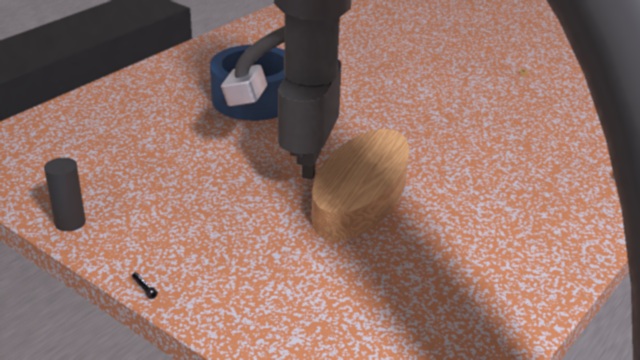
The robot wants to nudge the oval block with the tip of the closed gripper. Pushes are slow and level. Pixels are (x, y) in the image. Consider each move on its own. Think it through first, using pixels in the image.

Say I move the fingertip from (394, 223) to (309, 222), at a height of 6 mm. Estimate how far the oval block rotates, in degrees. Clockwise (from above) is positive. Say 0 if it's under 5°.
Center of mass: (361, 181)
Looking along the push, its line passes 56 mm left of the center of mass.
Pushing on the left turns it clockwise.
Answer: 32

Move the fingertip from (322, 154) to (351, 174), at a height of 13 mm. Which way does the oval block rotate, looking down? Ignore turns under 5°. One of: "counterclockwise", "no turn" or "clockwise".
Center of mass: (361, 181)
Looking along the push, its line passes 2 mm left of the center of mass.
That leaves almost no lever to turn it.
Answer: no turn

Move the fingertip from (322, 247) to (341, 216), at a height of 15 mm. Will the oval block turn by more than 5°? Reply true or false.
Center of mass: (361, 181)
The line of the push goes through the center of mass.
That leaves almost no lever to turn it.
Answer: false
